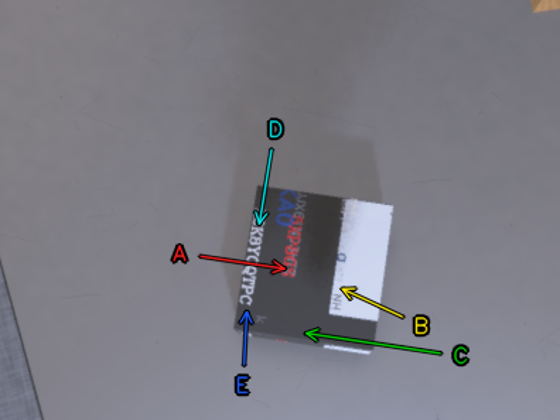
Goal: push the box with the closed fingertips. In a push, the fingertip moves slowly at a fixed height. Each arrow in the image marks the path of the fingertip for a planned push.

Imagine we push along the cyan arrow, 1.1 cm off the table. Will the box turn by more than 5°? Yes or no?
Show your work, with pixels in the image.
The push goes from [271, 149] to [259, 223].
In the image, it goes mostly down.
The center of mass is at [314, 271].
The push's line passes left of the center of mass.
Pushing down, left of the center of mass, turns it counterclockwise.
Answer: Yes
